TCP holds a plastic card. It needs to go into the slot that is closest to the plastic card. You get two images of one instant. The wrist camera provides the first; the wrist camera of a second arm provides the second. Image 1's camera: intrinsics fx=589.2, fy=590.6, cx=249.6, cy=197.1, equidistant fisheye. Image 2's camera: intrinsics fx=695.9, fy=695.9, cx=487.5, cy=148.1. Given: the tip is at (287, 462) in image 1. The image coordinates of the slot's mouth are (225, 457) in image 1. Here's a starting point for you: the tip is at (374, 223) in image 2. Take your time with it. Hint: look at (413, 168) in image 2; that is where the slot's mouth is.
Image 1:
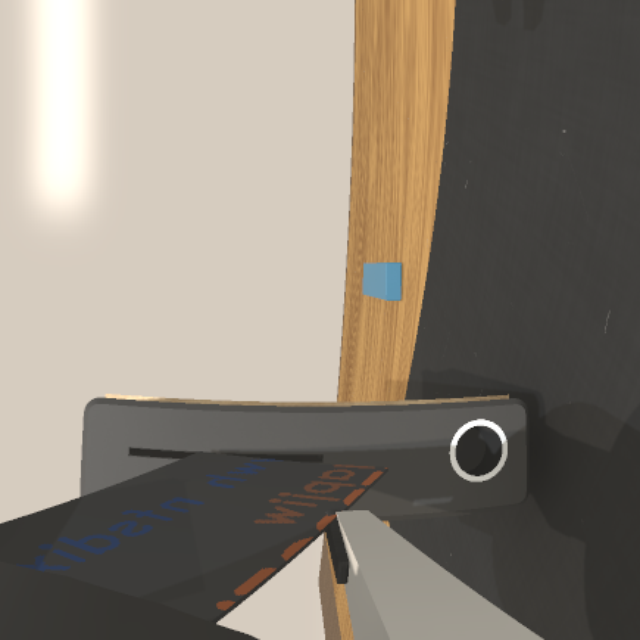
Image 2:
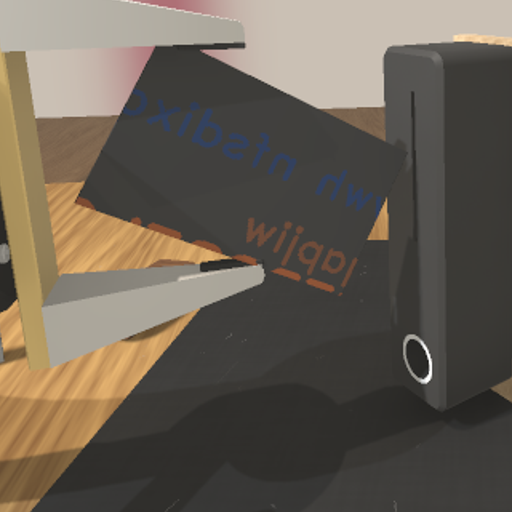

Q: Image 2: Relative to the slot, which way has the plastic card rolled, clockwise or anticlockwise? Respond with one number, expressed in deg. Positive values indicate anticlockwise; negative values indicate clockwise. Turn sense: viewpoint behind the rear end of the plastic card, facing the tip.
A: +1

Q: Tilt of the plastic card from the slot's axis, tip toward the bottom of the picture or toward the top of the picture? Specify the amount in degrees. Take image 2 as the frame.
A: 33 degrees down

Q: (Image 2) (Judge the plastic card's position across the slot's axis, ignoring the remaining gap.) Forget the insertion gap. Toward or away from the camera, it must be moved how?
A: Toward the camera

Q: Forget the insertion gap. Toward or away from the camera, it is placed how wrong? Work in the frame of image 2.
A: Too far away from the camera

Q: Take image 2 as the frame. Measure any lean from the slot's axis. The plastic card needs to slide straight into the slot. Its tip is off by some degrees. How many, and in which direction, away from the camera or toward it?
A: 2 degrees, toward the camera.
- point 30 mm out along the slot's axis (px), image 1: (220, 466)
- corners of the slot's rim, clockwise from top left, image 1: (130, 447), (321, 454), (321, 462), (130, 455)
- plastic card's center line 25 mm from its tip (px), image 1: (235, 492)
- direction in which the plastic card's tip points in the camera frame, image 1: [0.51, 0.11, 0.85]
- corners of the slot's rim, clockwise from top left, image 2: (410, 92), (414, 93), (416, 241), (413, 240)
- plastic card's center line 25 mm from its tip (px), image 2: (310, 196)
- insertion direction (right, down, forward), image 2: [0.75, -0.15, 0.64]
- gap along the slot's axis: 17.1 mm
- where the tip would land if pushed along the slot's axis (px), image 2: (415, 212)
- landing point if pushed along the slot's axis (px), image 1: (283, 457)
